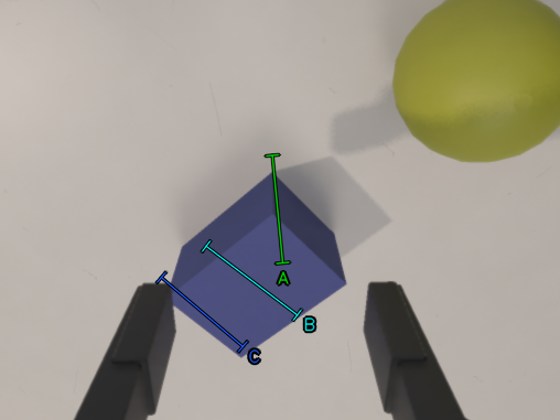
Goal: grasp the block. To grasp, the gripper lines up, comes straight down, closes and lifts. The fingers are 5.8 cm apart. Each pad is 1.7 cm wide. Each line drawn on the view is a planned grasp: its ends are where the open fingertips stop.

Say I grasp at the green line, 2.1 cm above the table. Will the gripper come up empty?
Yes
